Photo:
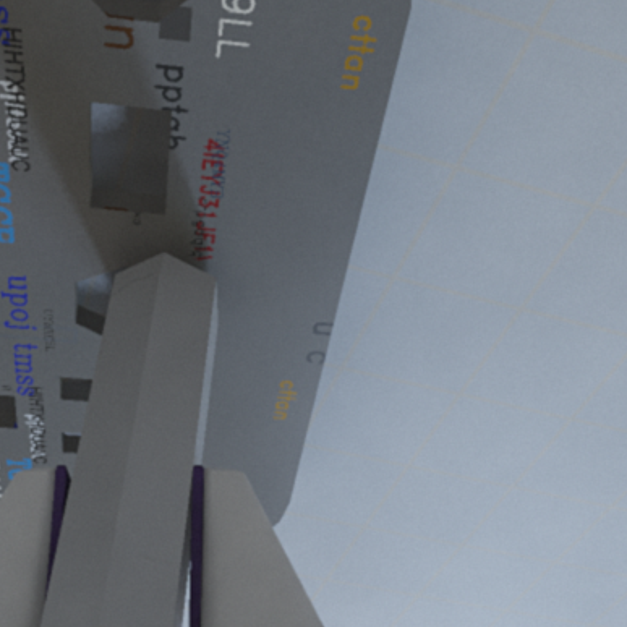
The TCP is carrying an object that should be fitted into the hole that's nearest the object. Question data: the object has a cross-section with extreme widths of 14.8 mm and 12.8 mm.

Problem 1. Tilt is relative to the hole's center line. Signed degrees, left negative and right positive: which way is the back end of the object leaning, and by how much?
-4°
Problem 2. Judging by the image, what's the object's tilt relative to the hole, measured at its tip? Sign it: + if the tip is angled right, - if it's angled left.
4°
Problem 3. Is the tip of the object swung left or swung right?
It's swung right.
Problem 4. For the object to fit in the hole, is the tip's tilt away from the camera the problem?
Yes
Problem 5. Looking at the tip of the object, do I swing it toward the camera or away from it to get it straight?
Toward
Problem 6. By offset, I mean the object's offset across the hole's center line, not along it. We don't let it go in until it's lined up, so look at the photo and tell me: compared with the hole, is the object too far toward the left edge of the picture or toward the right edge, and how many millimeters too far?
Toward the right edge, 6 mm
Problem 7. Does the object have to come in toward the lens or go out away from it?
out
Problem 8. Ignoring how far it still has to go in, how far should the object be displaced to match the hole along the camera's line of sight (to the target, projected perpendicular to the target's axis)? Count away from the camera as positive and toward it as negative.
+5 mm
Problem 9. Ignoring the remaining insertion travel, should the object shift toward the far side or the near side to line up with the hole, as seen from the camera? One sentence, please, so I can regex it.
It should shift toward the far side.
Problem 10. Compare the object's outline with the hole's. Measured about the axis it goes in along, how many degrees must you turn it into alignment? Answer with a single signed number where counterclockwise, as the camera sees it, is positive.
-7 degrees
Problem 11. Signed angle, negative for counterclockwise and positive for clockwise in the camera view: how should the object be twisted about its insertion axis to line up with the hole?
7°
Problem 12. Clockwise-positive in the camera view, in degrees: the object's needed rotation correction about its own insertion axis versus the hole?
7°
